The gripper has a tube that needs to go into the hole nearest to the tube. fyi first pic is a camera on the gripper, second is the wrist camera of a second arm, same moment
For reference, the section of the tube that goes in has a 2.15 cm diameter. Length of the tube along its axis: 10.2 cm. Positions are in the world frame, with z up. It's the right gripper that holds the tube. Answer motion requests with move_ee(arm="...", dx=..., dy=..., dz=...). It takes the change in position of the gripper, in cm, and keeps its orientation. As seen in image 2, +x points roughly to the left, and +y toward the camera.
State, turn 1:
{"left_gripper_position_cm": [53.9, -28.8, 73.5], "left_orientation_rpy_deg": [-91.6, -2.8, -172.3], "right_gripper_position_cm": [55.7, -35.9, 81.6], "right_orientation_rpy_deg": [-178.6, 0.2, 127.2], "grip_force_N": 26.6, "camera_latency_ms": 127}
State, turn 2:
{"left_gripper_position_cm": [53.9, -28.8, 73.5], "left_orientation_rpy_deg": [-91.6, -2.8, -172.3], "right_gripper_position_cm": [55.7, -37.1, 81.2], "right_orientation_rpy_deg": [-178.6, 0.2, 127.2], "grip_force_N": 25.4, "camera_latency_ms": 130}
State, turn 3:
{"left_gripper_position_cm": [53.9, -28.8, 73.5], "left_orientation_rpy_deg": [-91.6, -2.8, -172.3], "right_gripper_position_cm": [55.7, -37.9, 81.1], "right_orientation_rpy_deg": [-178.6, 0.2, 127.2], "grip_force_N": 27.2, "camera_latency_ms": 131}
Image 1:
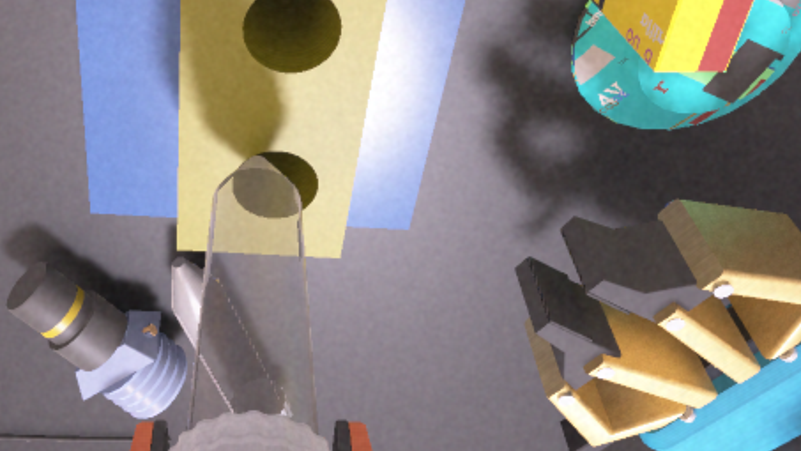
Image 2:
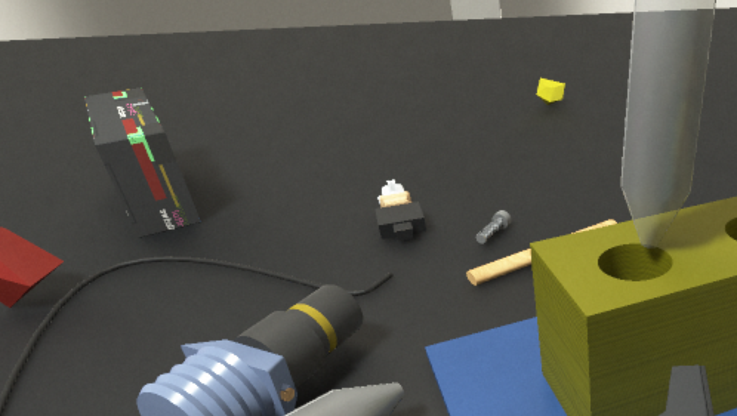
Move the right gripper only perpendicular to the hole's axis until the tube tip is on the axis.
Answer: move_ee(arm="right", dx=0.4, dy=0.9, dz=0.0)
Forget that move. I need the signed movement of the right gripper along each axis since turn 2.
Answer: [0.0, -0.8, -0.1]
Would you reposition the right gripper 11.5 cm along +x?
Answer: move_ee(arm="right", dx=11.5, dy=0.0, dz=0.0)
